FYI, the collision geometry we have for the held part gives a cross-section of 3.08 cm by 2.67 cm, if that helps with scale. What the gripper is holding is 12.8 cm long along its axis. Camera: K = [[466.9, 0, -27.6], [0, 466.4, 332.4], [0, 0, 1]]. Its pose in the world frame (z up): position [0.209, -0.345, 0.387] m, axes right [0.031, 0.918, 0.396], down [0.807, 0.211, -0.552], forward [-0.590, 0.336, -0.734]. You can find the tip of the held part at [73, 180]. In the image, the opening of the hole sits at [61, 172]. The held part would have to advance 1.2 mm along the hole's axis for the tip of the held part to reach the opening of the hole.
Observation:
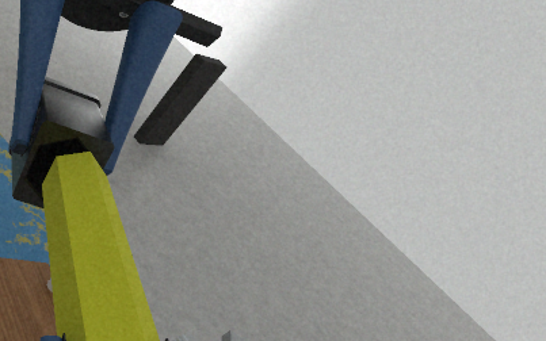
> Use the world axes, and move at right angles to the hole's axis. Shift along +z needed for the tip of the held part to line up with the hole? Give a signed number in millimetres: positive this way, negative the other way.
0
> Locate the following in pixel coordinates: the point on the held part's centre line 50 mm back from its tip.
[85, 236]
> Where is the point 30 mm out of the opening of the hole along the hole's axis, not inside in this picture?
[67, 204]
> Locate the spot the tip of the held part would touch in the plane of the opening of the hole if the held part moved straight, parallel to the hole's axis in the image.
[73, 178]
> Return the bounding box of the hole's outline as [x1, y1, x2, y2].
[27, 140, 95, 202]
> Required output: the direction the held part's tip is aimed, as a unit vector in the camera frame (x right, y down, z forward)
[0.06, -0.70, 0.72]
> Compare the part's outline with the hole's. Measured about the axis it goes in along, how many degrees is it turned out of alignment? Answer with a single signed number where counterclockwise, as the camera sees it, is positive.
-2 degrees
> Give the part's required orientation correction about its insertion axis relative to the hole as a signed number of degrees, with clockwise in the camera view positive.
-2°
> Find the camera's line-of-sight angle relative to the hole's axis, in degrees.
27 degrees
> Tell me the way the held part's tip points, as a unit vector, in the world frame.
[-0.98, 0.15, -0.12]
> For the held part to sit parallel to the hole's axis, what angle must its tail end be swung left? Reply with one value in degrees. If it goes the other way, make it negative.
0
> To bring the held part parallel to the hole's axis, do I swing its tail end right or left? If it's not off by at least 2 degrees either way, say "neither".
neither
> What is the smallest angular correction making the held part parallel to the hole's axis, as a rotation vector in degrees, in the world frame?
[0, 0, 1]
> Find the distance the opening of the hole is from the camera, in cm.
24.2 cm
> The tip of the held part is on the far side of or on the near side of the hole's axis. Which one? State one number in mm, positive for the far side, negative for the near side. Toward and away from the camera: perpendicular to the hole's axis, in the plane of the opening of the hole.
5
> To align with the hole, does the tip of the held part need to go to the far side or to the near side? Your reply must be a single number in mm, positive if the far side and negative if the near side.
-5
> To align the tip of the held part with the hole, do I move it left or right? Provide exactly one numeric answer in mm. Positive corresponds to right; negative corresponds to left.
-5
